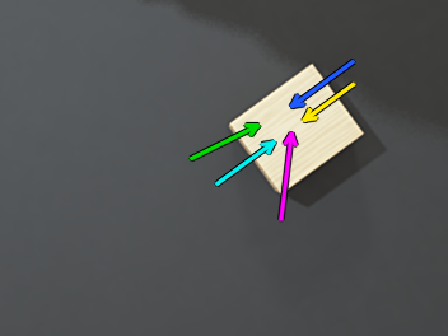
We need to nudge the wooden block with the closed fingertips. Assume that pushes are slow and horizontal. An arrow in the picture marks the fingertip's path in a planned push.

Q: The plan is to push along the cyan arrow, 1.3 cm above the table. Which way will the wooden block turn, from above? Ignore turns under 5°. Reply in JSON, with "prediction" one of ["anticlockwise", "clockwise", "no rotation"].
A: {"prediction": "no rotation"}
